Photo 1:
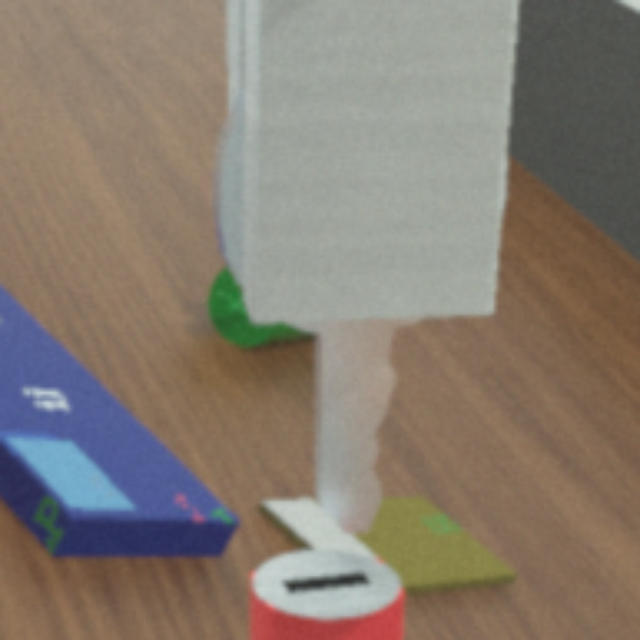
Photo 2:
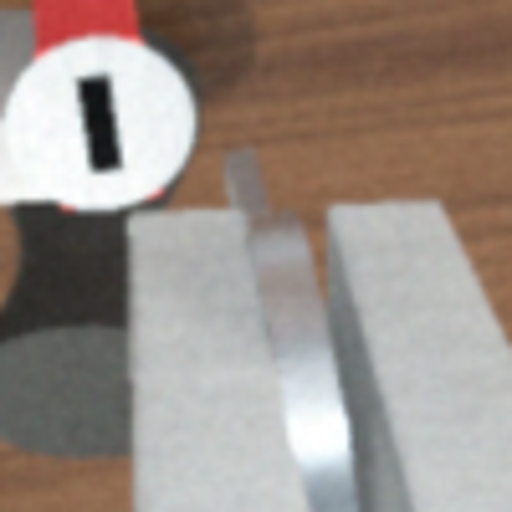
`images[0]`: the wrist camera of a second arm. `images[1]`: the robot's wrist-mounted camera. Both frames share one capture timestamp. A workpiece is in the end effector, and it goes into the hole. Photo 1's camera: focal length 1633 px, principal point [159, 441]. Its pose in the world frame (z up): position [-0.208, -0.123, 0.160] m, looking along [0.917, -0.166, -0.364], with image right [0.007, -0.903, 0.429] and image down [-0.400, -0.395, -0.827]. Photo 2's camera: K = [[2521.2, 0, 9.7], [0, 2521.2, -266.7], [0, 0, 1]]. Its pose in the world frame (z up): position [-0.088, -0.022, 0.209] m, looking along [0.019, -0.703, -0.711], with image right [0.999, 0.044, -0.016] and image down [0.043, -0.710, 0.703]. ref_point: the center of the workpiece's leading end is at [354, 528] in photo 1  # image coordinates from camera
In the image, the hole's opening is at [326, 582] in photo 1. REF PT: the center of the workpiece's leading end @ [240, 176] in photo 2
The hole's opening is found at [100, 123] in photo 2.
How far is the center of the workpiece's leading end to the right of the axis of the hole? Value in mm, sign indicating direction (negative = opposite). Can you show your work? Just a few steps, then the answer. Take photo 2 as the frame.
Tip at [240, 176], hole at [100, 123]
Gap along the axis ≈ 0.5 mm
Pushed straight in, it lands at [239, 173]
Its miss has a component of 129.0 px to the right
Scale that way ≈ 14.13 px/mm
Offset = 129.0 / 14.13 = 9.1 mm
=> 9.1

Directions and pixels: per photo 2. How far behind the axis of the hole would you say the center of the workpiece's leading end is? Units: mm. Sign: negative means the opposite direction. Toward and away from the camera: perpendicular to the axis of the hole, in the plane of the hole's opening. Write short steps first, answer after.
Photo 2: tip at [240, 176], hole at [100, 123]
Photo 1: tip at [354, 528], hole at [326, 582]
Let g be the gap along the axis, d the offset away from photo 2's camera, and s the offset to the right in photo 2
s ≈ 9.1 mm
In photo 2 it looks 4.9 mm out along the axis: 0.46 g + 0.89 d - 0.05 s = 4.9
In photo 1 it looks 5.3 mm out along the axis: 0.89 g + 0.15 d + 0.44 s = 5.3
Solving: g = 0.5 mm, d = 5.8 mm
=> 5.8

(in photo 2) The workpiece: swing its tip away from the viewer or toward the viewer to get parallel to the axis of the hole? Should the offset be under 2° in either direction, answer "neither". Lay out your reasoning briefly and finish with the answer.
If it were straight, the workpiece would be seen about 29° from end-on
It's seen about 28° from end-on
Its rear end leans 29 - 28 = 1° toward the viewer, so its tip points away from the viewer
=> neither
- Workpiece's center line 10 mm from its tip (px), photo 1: [355, 432]
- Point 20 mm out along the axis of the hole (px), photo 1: [330, 375]
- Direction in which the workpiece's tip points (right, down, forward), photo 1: [0.03, 0.92, 0.38]
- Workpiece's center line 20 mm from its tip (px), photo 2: [276, 325]
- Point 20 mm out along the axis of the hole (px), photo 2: [118, 269]
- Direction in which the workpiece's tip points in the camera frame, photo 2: [-0.03, -0.30, 0.95]
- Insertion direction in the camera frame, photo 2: [-0.02, -0.31, 0.95]
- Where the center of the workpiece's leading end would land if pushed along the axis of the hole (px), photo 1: [353, 533]

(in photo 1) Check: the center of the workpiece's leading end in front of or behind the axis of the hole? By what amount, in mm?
10.5 mm behind
